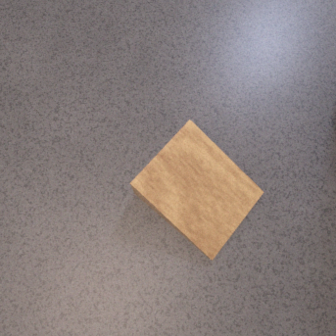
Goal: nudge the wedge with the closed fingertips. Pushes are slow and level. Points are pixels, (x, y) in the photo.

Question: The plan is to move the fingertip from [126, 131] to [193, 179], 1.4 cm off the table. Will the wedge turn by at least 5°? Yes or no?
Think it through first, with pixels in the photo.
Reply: In the photo, it goes mostly right.
The center of mass is at [189, 182]. Projected to the push's height, it's at [190, 178].
The push's line passes through the center of mass.
Pushing right, through the center of mass, slides it with almost no turn.
Answer: No
